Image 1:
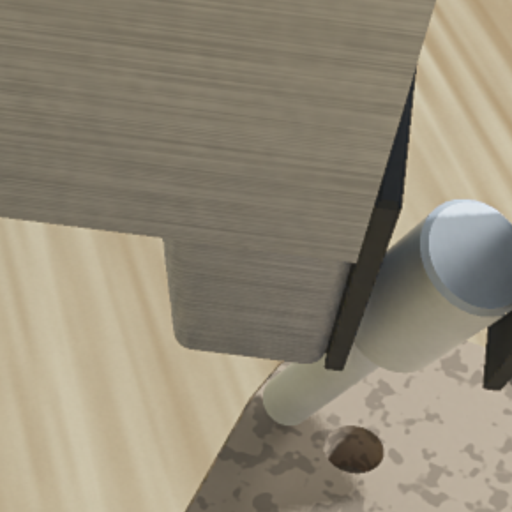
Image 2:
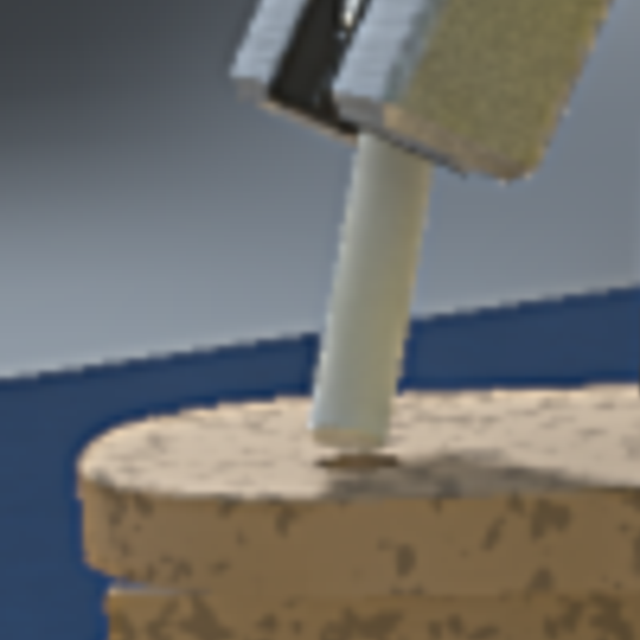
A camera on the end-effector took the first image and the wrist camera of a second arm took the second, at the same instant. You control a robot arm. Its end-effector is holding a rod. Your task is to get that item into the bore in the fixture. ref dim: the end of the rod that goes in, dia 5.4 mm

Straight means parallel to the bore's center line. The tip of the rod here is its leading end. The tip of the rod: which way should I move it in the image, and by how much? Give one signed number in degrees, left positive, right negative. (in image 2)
-12°
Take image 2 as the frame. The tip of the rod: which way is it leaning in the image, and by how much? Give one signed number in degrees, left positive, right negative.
12°
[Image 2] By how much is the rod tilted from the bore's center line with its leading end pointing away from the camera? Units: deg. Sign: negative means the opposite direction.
-24
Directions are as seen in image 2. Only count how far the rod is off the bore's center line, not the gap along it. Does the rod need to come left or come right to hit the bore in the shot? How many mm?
Right, 1 mm
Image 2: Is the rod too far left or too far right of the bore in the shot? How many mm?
Left, 1 mm
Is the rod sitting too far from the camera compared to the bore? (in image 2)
No
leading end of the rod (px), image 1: x=285, y=401
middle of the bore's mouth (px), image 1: x=354, y=449
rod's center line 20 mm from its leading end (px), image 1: x=371, y=336
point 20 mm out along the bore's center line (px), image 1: x=382, y=316
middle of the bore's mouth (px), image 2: x=359, y=462
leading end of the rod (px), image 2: x=346, y=443
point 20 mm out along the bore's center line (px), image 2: x=345, y=179
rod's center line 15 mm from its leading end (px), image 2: x=382, y=235
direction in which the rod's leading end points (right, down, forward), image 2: [-0.21, 0.94, -0.28]
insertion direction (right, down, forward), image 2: [0.06, 0.99, 0.10]
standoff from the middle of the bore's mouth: 3 mm
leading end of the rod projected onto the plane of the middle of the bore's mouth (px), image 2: x=348, y=483
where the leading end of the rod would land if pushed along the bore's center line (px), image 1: x=283, y=418
